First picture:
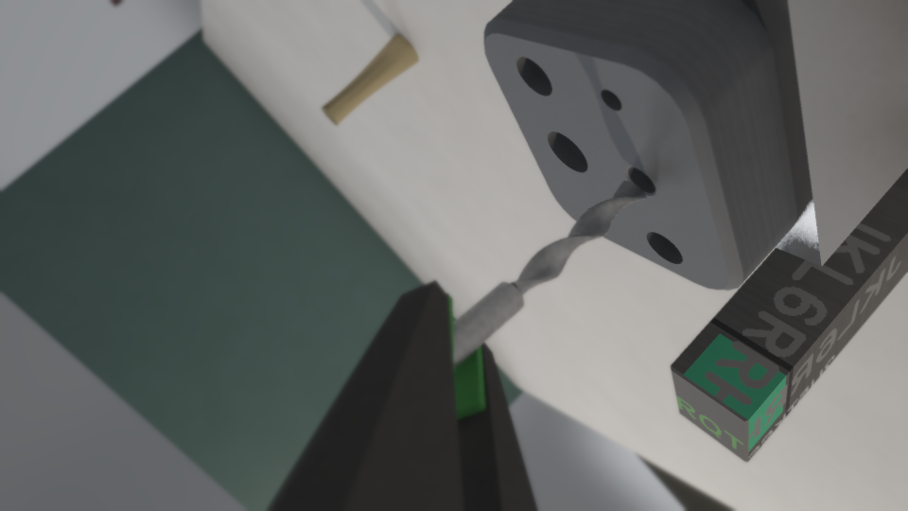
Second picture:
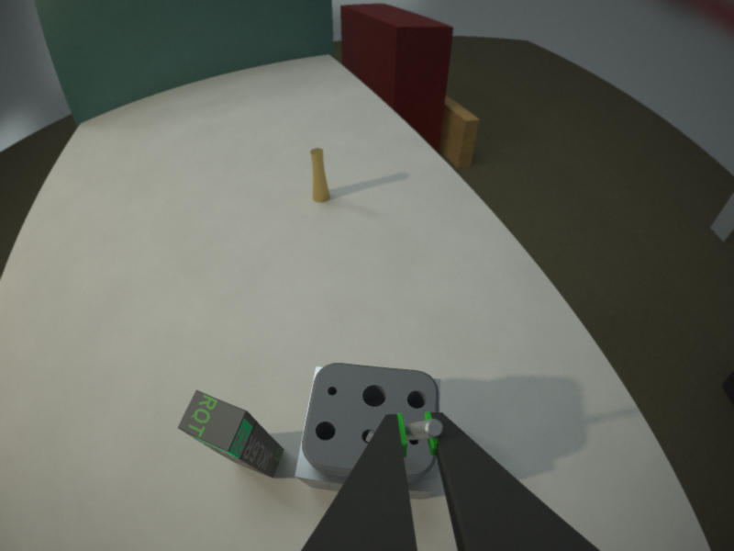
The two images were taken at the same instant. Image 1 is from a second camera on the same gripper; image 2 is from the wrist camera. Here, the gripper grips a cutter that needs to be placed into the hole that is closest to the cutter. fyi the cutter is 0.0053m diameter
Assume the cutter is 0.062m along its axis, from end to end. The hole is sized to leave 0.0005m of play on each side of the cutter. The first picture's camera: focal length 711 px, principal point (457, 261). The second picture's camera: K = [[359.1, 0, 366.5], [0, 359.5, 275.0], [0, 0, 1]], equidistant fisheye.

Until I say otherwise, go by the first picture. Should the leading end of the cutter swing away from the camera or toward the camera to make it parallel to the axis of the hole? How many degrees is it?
Toward, 19°

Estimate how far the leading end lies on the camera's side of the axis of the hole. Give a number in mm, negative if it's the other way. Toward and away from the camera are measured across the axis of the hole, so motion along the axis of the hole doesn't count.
0.6
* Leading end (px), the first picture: (634, 189)
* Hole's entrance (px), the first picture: (640, 181)
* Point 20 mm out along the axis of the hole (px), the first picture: (567, 256)
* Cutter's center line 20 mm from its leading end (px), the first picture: (567, 247)
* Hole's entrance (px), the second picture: (369, 436)
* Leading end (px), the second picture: (370, 436)
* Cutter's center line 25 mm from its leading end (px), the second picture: (389, 434)
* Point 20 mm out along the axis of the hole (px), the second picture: (370, 424)
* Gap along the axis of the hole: 2.3 mm
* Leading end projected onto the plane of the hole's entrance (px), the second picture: (370, 437)
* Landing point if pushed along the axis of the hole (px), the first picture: (642, 181)
